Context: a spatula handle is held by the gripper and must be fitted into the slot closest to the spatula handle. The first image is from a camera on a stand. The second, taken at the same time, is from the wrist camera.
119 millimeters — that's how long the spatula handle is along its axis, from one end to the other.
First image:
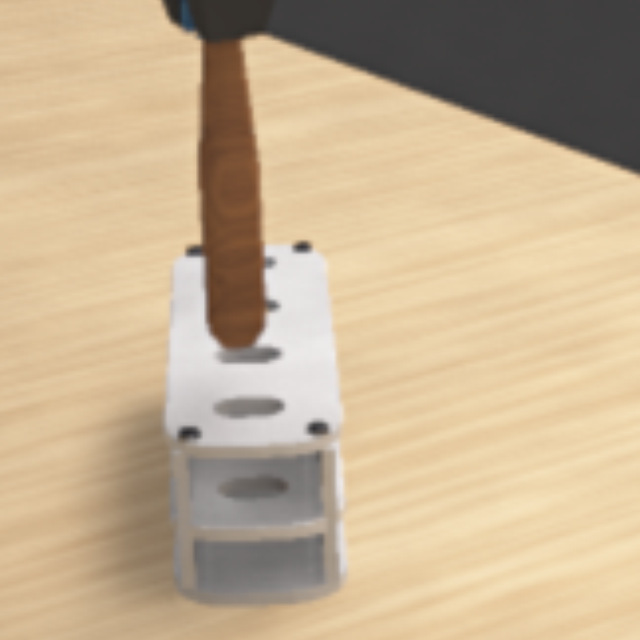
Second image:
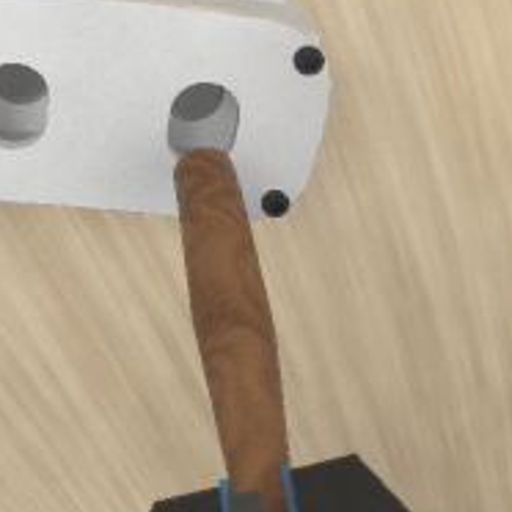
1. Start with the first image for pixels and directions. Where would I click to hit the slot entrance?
[249, 407]

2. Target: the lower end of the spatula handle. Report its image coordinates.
[238, 344]

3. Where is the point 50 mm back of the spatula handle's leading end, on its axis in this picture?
[226, 117]

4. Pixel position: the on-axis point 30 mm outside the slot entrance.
[242, 276]

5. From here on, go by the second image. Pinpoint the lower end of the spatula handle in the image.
[205, 173]

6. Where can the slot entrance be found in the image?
[203, 125]

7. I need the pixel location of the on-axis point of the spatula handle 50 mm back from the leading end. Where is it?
[244, 384]

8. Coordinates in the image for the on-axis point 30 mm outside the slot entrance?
[222, 215]

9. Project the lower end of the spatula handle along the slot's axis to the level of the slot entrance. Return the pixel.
[197, 134]

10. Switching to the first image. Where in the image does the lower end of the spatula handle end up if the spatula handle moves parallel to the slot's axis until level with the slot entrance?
[241, 406]

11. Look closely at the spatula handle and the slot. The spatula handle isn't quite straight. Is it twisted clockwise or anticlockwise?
anticlockwise

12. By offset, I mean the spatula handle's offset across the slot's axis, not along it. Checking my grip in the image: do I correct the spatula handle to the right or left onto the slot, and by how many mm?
Right, 2 mm

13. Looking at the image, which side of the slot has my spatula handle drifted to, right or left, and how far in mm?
Left, 2 mm

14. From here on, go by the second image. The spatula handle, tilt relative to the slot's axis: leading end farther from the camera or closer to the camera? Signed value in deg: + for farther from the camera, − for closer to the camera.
0
